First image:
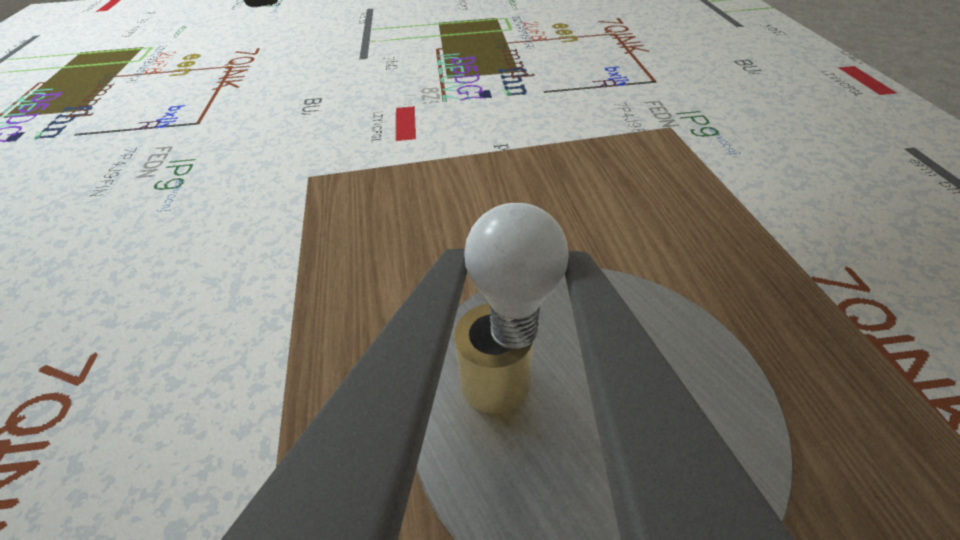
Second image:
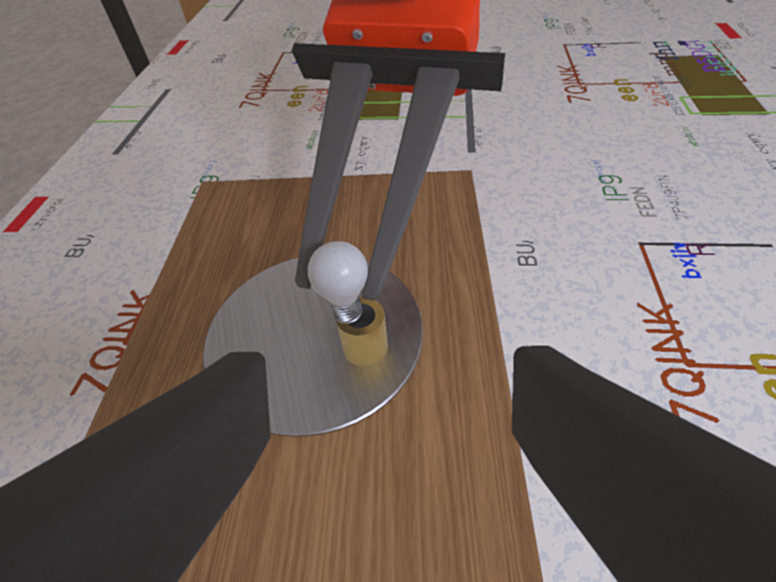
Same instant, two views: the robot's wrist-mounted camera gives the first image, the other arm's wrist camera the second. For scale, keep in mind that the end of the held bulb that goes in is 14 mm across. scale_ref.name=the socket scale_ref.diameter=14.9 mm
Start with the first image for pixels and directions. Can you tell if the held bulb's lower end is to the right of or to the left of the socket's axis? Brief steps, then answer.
Bottom at (514, 331), socket at (493, 333)
Gap along the axis ≈ 1.2 mm
Pushed straight in, it lands at (514, 333)
Its miss has a component of 20.3 px to the right
Scale that way ≈ 3.41 px/mm
Offset = 20.3 / 3.41 = 6.0 mm
Final answer: Right
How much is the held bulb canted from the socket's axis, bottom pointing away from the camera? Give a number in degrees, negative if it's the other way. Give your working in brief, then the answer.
If it were straight, the held bulb would be seen about 37° from end-on
It's seen about 39° from end-on
Its upper end leans 39 - 37 = 2° further from the camera, so its bottom points nearer to the camera
Final answer: -2
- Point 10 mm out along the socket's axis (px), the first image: (493, 312)
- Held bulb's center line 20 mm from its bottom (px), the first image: (515, 282)
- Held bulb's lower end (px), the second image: (347, 312)
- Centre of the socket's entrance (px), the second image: (360, 315)
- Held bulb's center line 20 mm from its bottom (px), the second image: (341, 285)
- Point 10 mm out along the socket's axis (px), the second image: (357, 302)
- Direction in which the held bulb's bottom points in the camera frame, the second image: [0.07, 0.63, 0.77]
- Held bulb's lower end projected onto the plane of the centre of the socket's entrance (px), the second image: (348, 313)
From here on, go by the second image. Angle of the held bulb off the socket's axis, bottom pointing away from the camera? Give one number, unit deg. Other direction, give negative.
2
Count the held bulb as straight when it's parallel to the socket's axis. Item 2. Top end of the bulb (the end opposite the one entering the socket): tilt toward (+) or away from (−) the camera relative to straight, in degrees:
2°
